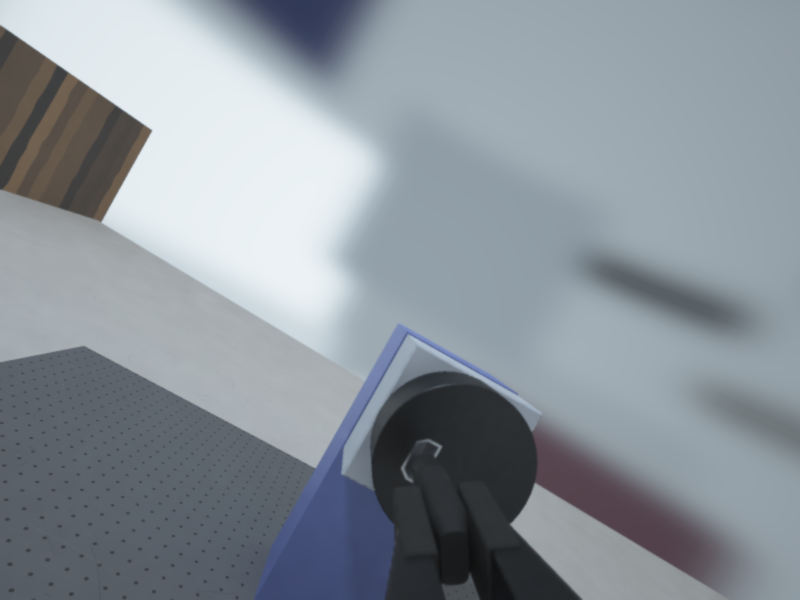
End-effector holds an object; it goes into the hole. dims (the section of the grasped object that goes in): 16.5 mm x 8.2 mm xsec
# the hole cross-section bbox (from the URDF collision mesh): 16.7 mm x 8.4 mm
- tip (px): [423, 477]
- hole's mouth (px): [419, 460]
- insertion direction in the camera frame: [-0.08, -0.06, 1.00]
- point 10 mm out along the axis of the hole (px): [423, 471]
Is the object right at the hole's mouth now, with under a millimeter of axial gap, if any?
no
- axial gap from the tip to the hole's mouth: 15.5 mm
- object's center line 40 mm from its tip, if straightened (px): [446, 545]
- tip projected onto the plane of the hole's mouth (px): [417, 459]
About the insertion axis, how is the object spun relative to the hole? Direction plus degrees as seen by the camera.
CCW 32.0°
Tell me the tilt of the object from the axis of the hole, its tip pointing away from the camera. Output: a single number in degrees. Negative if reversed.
1.6
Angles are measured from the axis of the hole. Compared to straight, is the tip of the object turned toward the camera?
No
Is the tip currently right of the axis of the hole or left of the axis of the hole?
left
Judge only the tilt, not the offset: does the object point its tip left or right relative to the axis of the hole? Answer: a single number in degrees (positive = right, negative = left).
-1.3
